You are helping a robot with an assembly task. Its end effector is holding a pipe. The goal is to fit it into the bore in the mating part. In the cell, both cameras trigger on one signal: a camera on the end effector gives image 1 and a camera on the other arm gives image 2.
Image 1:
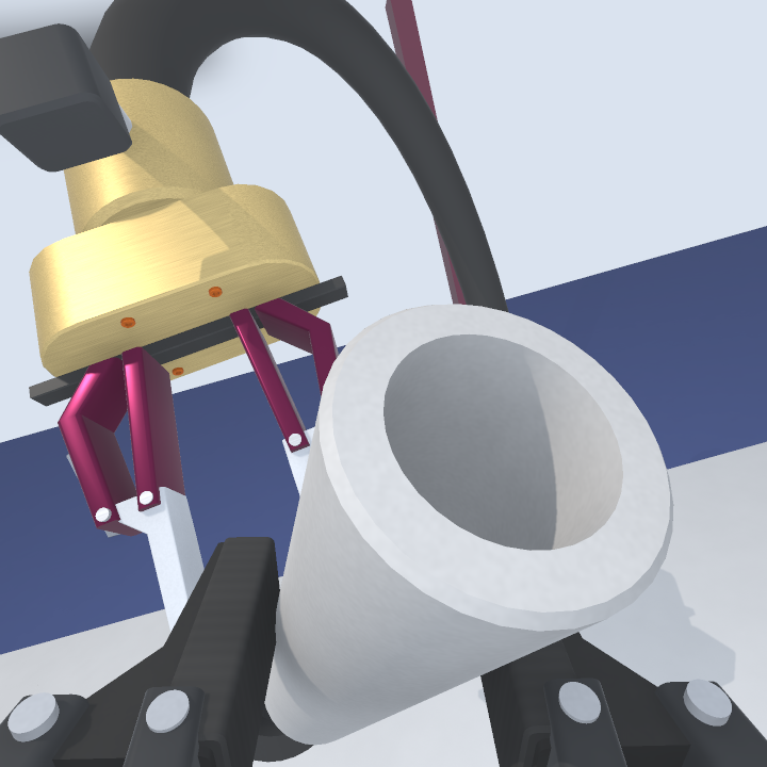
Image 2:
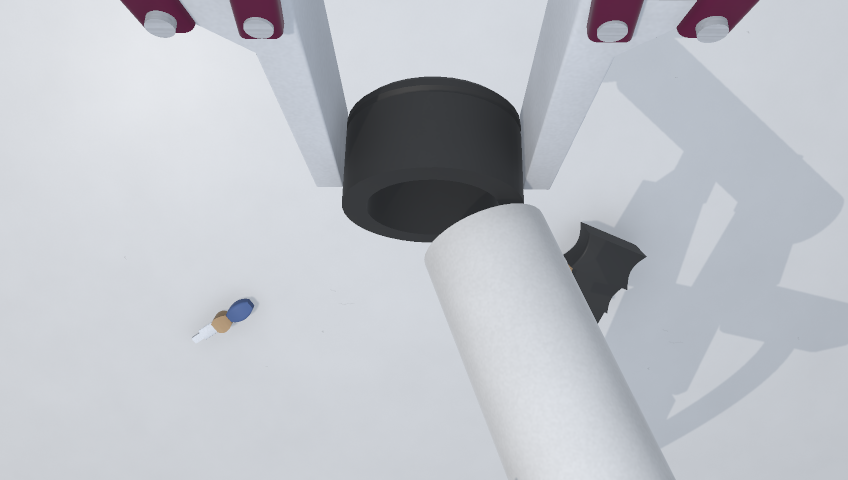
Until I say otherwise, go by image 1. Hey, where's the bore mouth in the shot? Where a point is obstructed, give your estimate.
(275,670)
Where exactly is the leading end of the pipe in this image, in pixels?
(319,676)
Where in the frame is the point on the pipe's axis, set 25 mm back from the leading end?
(331,659)
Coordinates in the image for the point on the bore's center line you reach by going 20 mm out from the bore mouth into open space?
(255,679)
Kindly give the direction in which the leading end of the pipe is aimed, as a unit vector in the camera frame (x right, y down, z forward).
[-0.22, 0.61, 0.76]
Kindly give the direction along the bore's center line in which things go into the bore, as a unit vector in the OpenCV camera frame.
[0.06, 0.41, 0.91]
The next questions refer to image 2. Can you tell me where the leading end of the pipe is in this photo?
(484,241)
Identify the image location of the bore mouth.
(432,209)
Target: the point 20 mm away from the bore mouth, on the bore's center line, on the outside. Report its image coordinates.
(431,289)
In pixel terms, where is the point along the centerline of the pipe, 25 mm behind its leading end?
(524,332)
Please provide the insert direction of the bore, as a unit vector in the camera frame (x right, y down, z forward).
[0.02, -0.93, 0.37]
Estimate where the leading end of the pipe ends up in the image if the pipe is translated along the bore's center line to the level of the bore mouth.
(483,219)
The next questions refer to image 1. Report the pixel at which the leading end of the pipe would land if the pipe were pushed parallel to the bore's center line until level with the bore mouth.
(322,674)
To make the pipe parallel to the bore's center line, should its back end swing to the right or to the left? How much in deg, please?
16° left
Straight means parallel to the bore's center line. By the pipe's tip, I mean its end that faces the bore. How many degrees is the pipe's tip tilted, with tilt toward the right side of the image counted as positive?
-16°
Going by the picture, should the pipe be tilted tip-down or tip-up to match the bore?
tip-up
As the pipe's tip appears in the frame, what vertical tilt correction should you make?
Tip tilted up
